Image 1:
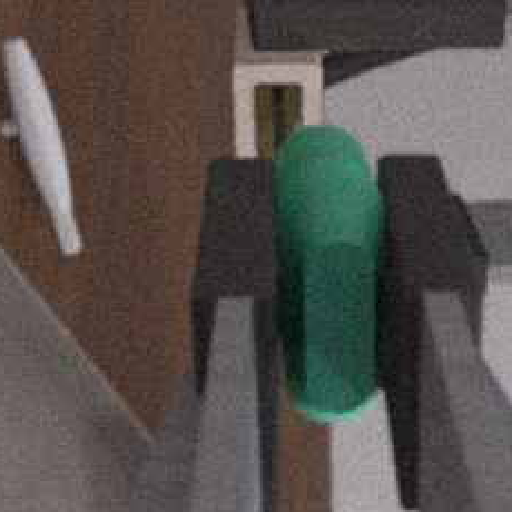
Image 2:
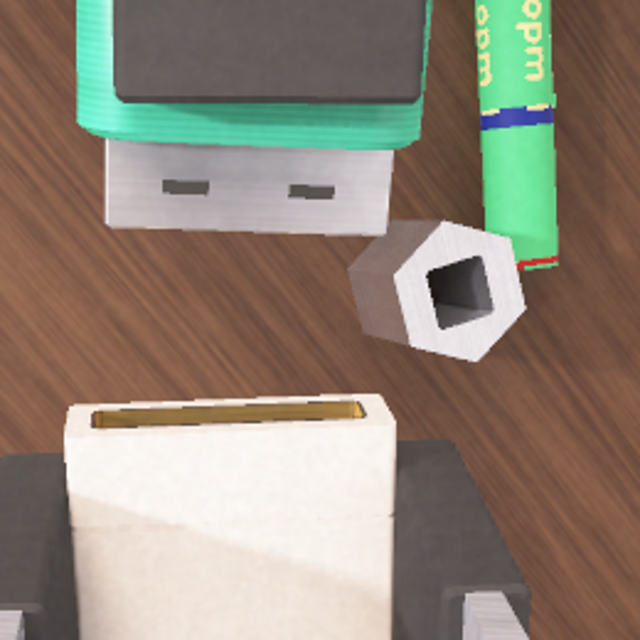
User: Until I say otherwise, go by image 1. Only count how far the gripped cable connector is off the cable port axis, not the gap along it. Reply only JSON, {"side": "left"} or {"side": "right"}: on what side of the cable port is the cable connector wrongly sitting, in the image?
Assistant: {"side": "right"}
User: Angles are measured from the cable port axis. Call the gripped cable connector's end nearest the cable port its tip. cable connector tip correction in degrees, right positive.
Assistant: 3
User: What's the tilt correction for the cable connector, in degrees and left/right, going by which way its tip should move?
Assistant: 3° right
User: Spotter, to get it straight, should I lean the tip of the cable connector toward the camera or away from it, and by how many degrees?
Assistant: Toward the camera, 4°
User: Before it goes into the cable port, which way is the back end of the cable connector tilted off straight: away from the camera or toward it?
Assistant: The back end is tilted 4° toward the camera.
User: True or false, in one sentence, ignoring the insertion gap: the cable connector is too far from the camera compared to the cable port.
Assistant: False, it is not too far from the camera.
